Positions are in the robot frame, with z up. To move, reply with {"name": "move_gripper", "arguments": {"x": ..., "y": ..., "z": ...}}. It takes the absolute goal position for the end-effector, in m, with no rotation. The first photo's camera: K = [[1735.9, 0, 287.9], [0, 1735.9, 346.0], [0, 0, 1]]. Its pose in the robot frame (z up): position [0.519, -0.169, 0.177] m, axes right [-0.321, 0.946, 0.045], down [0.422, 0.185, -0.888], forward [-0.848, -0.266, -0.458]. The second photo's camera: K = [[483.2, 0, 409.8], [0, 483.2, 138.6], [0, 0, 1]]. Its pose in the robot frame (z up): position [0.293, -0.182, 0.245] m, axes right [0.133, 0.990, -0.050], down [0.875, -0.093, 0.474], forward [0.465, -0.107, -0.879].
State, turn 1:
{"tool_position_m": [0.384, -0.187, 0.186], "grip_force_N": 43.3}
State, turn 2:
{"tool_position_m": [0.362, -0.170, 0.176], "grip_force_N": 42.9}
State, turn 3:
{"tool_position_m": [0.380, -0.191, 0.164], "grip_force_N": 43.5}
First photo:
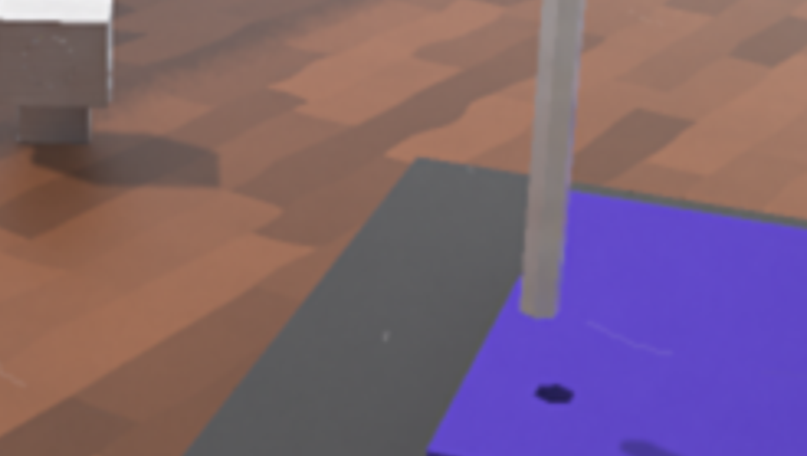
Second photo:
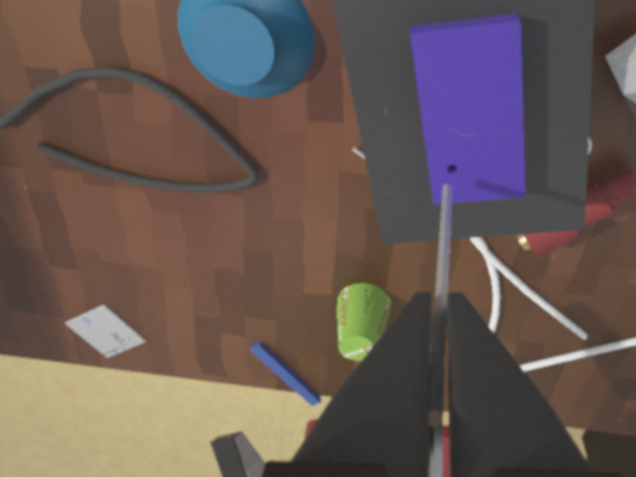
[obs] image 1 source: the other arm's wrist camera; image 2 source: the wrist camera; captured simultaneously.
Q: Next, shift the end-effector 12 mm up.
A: {"name": "move_gripper", "arguments": {"x": 0.380, "y": -0.191, "z": 0.176}}
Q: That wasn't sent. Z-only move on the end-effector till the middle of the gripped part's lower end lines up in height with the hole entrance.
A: {"name": "move_gripper", "arguments": {"x": 0.380, "y": -0.191, "z": 0.155}}
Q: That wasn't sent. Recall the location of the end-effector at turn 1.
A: [0.384, -0.187, 0.186]
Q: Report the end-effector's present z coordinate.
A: 0.164 m
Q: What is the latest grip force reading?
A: 43.5 N
